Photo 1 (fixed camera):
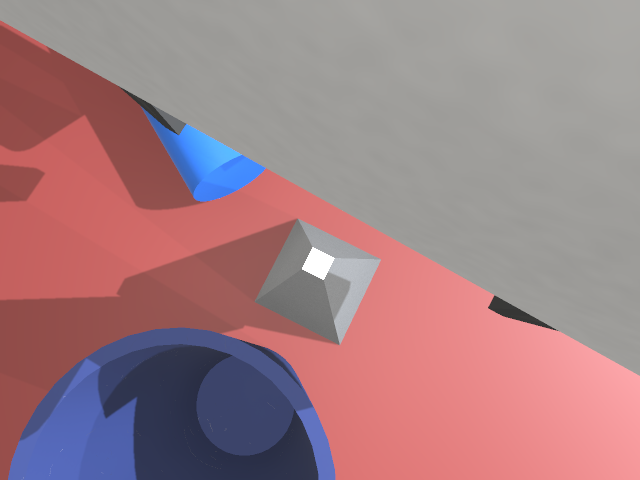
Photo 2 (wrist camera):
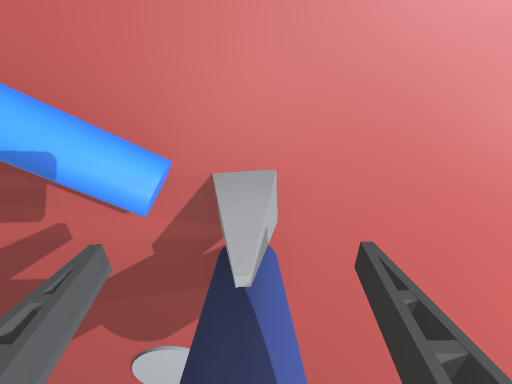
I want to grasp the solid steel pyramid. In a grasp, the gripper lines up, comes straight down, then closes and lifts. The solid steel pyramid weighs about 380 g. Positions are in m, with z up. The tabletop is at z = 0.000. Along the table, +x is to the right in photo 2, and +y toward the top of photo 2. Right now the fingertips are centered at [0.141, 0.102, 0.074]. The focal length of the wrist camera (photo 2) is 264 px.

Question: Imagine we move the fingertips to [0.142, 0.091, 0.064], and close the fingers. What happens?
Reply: It's held firmly, and lifts cleanly.

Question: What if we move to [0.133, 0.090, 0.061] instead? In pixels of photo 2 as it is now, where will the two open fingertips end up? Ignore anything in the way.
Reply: [111, 255] and [325, 253]

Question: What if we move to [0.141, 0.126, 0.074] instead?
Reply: [88, 209] and [370, 206]
